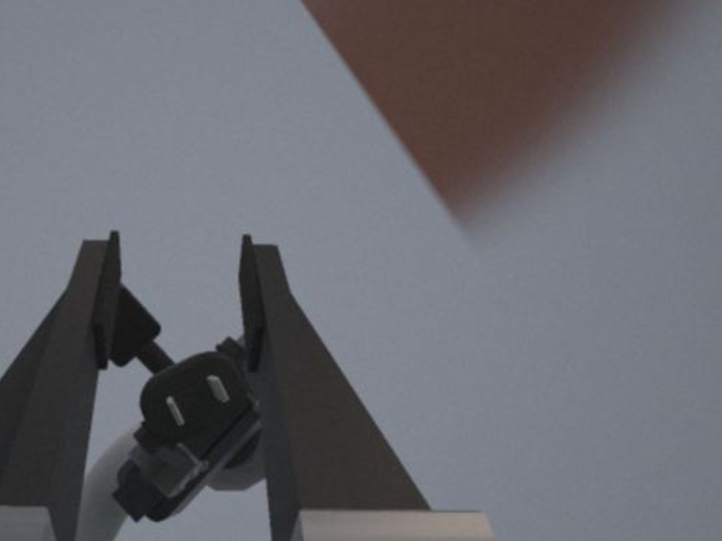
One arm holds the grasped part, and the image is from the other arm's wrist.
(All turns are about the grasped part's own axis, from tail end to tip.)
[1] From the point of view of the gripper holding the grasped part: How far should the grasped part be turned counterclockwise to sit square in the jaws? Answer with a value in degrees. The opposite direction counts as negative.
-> -19
